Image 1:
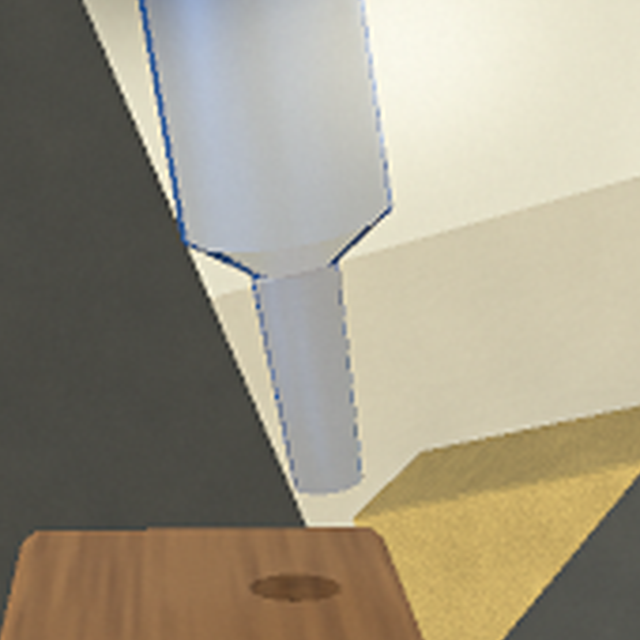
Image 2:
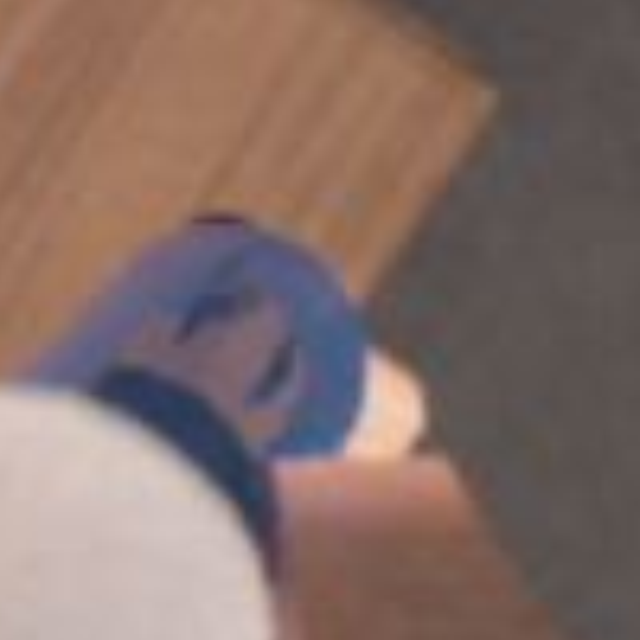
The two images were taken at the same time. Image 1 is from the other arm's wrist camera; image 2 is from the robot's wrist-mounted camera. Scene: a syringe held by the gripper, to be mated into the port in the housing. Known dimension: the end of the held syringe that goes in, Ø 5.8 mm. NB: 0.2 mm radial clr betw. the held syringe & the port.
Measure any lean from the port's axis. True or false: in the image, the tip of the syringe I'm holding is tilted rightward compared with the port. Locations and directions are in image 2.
True

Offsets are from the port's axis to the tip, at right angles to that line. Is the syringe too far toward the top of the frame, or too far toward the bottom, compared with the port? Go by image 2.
Too far toward the top

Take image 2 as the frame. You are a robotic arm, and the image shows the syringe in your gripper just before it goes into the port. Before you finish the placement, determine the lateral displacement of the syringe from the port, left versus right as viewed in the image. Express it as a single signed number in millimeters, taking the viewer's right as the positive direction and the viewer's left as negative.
+3.2 mm

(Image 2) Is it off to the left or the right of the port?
right

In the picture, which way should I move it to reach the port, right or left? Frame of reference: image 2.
left
